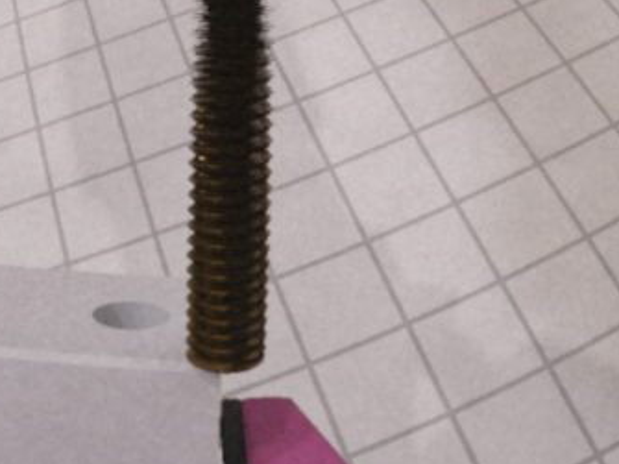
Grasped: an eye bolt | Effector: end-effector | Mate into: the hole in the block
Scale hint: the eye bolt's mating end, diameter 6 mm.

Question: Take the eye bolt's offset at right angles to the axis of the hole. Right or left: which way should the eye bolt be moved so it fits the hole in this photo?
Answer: left
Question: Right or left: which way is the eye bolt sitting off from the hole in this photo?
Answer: right
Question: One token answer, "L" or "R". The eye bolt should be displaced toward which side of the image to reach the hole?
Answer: L
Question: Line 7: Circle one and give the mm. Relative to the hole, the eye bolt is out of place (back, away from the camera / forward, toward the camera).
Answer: Forward, toward the camera, 9 mm
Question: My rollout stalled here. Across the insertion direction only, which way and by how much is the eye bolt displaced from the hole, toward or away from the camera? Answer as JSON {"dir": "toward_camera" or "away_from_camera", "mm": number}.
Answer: {"dir": "toward_camera", "mm": 9}
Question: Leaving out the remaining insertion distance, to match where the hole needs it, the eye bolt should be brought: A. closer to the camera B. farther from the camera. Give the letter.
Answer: B
